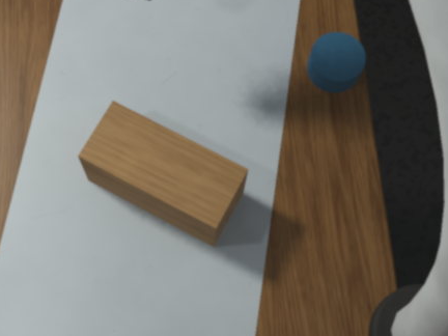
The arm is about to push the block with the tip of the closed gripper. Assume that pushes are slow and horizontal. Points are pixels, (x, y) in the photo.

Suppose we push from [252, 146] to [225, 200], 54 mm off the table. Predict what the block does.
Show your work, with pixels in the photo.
In the photo, it goes mostly down.
The center of mass is at [164, 175]. Projected to the push's height, it's at [163, 168].
The push's line passes right of the center of mass.
Pushing down, right of the center of mass, turns it clockwise.
Answer: It slides, and turns clockwise by about 25° (seen from above).
